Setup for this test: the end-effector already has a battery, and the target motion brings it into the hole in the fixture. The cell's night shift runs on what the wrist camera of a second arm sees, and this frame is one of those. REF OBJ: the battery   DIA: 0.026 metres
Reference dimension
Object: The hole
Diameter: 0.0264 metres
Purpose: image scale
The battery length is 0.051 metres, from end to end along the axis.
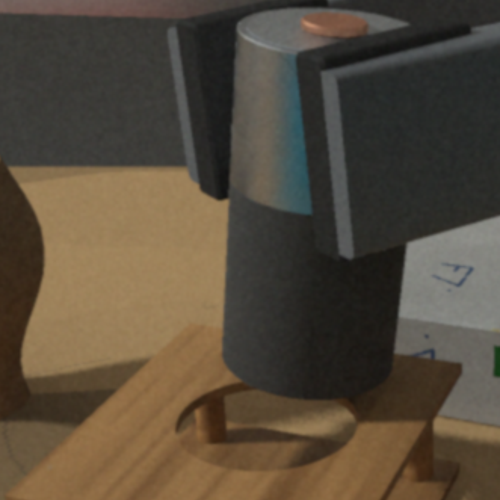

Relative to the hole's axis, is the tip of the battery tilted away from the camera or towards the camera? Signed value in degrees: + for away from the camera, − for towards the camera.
2
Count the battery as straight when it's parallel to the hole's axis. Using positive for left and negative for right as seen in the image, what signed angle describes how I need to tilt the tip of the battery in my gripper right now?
-6°
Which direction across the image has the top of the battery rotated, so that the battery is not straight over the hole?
Right
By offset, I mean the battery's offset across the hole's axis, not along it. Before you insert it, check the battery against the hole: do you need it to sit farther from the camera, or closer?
Closer
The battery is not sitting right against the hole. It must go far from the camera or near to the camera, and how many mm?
Near to the camera, by 12 mm.
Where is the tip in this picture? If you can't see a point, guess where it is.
(307, 358)
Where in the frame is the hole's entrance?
(266, 422)
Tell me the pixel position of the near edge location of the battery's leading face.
(310, 402)
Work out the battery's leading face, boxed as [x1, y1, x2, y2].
[221, 318, 392, 402]
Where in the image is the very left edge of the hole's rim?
(175, 426)
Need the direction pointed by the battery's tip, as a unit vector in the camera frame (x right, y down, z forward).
[-0.06, 0.89, 0.46]
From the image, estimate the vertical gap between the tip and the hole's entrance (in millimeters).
4
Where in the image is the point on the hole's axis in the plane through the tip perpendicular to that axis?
(265, 398)
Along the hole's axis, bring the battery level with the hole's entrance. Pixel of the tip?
(308, 381)
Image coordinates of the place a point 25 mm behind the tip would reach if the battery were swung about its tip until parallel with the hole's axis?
(301, 202)
